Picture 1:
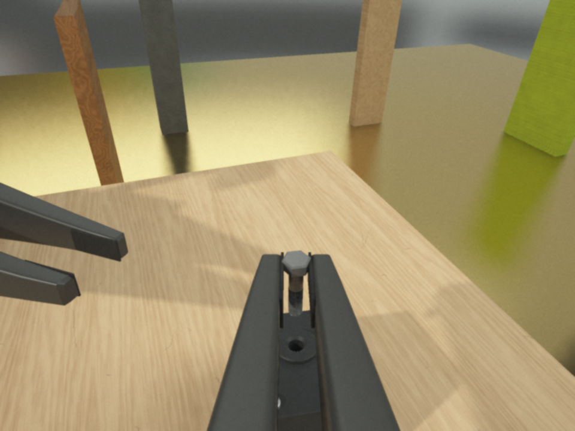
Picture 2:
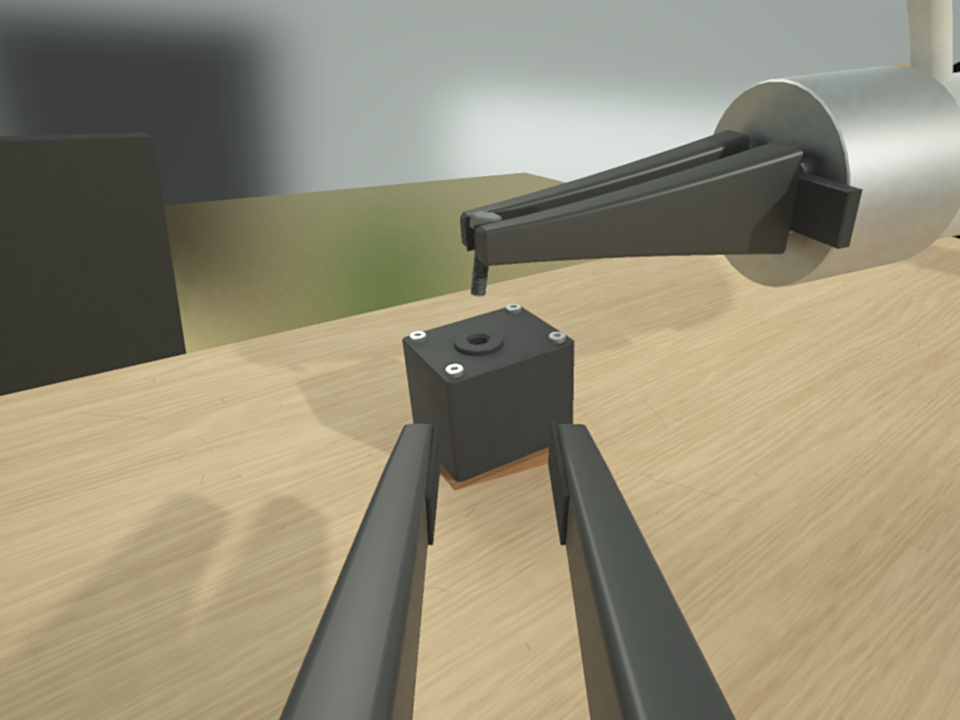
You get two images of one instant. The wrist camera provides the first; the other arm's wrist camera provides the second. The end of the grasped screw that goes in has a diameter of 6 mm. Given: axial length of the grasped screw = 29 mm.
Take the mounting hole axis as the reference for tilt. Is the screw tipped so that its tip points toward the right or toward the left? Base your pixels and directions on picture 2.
Its tip points toward the left.
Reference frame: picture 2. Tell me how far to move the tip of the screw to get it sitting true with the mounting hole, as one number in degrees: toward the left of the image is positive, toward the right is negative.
-9°
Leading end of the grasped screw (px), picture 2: (477, 293)
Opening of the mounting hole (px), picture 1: (296, 343)
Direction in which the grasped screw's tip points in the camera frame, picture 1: [0.00, 0.80, 0.60]
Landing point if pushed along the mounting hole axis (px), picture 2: (480, 339)
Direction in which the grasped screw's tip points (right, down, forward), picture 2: [-0.10, 0.89, 0.44]
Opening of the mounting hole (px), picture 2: (478, 338)
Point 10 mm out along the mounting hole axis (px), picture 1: (296, 325)
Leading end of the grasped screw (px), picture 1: (295, 310)
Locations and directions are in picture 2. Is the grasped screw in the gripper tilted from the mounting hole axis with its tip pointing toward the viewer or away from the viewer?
Toward
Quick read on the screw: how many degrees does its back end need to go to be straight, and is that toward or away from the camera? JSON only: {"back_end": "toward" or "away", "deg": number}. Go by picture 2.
{"back_end": "toward", "deg": 3}
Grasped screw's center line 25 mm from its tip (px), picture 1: (296, 266)
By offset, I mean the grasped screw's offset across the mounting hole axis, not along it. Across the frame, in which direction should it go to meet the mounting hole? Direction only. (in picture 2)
left
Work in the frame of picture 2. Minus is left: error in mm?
0.9 mm
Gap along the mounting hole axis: 18.8 mm
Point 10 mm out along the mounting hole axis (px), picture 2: (476, 315)
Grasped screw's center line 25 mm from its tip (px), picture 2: (485, 226)
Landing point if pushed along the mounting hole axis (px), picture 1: (294, 345)
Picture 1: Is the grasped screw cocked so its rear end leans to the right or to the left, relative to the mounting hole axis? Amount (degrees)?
0 deg
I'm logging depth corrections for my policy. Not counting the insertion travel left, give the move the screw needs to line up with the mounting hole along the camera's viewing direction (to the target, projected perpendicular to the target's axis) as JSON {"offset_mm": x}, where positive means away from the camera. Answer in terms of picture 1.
{"offset_mm": 0.8}
